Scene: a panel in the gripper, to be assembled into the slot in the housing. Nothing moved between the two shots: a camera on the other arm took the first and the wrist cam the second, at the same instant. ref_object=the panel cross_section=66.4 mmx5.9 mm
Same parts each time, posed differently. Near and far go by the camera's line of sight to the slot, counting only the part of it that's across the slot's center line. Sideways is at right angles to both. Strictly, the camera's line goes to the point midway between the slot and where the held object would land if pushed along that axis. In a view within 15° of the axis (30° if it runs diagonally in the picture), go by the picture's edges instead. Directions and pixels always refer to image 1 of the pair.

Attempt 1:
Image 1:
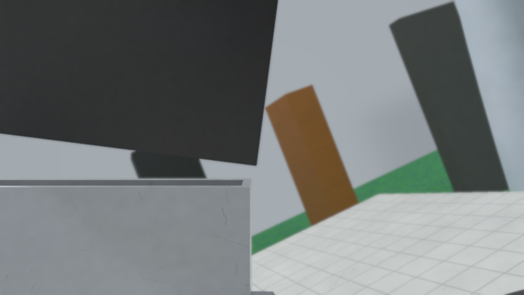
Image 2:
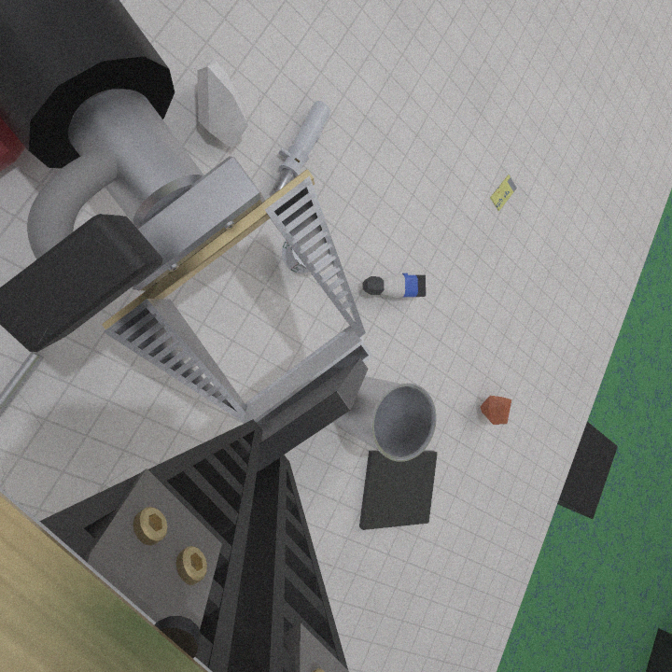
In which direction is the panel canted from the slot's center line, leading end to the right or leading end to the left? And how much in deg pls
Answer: 0°
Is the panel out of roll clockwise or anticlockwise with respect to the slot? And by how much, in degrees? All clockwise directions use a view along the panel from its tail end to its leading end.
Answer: clockwise, 1°
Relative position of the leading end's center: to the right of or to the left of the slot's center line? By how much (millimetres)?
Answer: right, 3.3 mm
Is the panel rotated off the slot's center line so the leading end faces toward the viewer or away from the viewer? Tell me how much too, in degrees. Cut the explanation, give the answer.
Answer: away, 17°
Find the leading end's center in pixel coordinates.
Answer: [83, 138]
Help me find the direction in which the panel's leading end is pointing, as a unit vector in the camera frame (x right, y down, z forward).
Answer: [-0.12, 0.93, 0.34]
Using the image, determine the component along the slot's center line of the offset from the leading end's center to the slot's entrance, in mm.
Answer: 8.3 mm

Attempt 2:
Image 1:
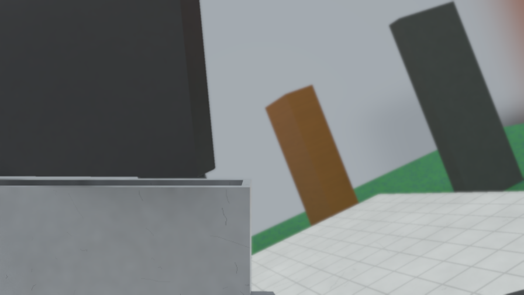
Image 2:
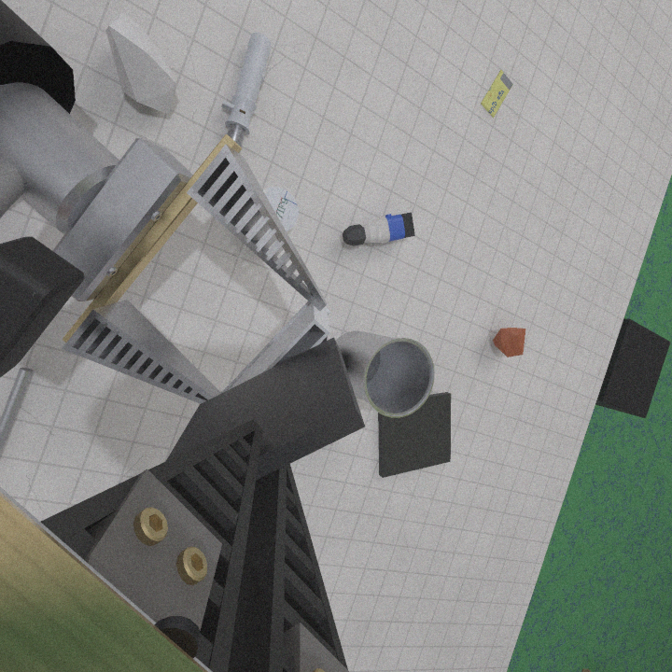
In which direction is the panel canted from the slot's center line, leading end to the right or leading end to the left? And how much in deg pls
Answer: right, 5°
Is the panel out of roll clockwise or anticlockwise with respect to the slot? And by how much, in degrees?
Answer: clockwise, 20°
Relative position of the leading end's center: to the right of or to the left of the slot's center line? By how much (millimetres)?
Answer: left, 3.1 mm
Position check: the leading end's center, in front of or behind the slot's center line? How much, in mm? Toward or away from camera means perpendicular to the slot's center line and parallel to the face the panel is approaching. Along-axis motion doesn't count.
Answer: in front, 0.5 mm
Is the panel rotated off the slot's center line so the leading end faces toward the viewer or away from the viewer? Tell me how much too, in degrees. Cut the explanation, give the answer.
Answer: away, 1°
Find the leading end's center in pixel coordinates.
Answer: [47, 173]
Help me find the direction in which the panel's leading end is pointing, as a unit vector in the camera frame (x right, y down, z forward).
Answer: [0.08, 0.99, 0.14]
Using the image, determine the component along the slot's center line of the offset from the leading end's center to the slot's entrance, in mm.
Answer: 2.1 mm

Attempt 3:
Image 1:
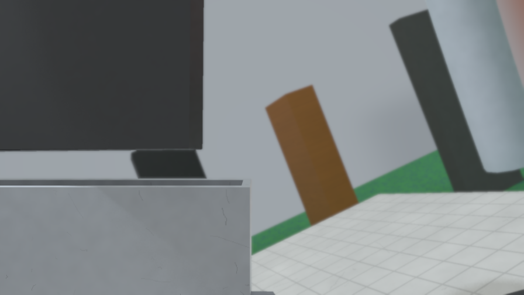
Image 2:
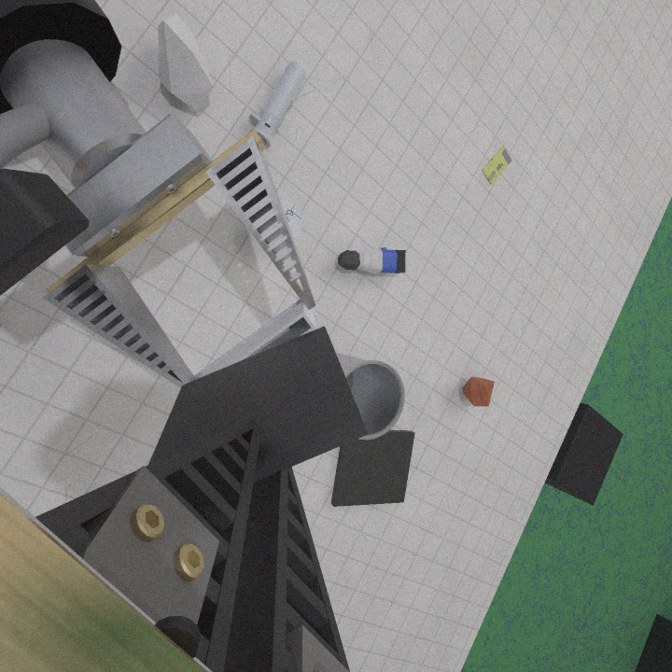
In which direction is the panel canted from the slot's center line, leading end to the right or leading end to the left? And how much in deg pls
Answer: left, 4°
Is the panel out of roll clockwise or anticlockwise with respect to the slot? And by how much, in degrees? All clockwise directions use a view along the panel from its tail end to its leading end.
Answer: clockwise, 14°
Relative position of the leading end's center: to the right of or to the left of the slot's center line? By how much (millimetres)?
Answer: left, 5.7 mm
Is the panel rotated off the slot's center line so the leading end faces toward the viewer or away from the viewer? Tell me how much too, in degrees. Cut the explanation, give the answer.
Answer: toward, 7°
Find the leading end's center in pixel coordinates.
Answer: [30, 150]
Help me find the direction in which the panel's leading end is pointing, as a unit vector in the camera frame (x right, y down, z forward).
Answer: [0.00, 1.00, -0.05]
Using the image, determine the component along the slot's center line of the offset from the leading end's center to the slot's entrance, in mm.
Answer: 6.1 mm
